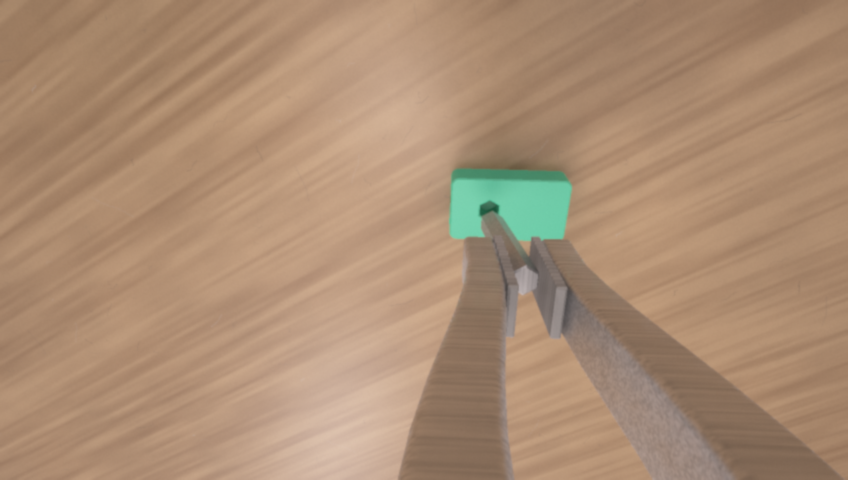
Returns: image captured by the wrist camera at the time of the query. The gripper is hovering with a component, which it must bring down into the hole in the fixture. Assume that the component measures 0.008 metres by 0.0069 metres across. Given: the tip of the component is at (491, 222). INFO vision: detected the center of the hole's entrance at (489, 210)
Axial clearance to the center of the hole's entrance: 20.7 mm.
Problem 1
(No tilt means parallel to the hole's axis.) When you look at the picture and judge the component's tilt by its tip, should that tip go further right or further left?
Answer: The tip should go further right.
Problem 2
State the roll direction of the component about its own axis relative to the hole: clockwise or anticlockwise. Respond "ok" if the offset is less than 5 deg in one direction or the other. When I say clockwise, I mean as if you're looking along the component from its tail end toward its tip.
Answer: ok
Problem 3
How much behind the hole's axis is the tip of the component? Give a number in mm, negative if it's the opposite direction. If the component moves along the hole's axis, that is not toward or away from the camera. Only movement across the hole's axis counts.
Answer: -5.4
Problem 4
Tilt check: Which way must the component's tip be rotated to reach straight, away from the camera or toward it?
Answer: The tip must be rotated 6.7° toward the camera.
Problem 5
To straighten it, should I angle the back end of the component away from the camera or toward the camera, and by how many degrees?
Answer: Away from the camera, 6.7 degrees
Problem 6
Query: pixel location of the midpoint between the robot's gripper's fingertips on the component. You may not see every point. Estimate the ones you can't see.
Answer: (514, 256)
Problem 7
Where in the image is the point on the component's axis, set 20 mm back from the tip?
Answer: (503, 242)
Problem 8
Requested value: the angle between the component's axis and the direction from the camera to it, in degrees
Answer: 20.3
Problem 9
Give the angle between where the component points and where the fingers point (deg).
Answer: 4.5
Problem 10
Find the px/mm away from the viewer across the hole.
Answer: 2.4
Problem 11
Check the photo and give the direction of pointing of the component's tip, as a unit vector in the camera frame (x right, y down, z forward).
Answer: [-0.04, -0.34, 0.94]
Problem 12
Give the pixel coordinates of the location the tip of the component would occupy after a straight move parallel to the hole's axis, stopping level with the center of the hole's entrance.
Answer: (486, 197)
